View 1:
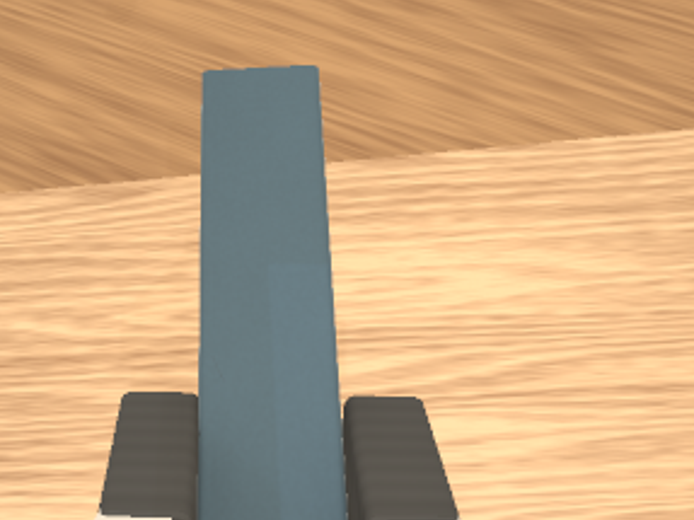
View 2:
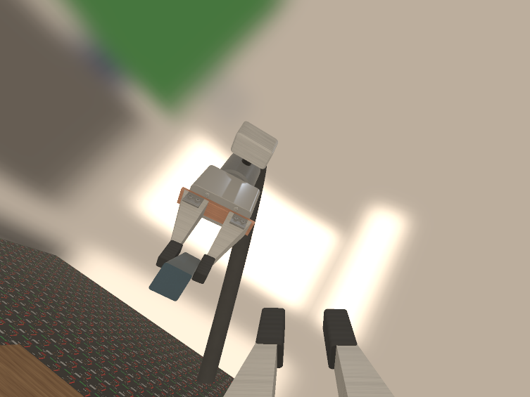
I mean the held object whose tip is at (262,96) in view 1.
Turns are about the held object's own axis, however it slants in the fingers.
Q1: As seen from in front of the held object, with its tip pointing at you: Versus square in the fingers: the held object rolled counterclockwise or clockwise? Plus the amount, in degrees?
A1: Clockwise, 5.5°
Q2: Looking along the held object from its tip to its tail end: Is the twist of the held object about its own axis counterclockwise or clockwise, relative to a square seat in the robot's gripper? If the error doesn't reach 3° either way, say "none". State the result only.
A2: Clockwise
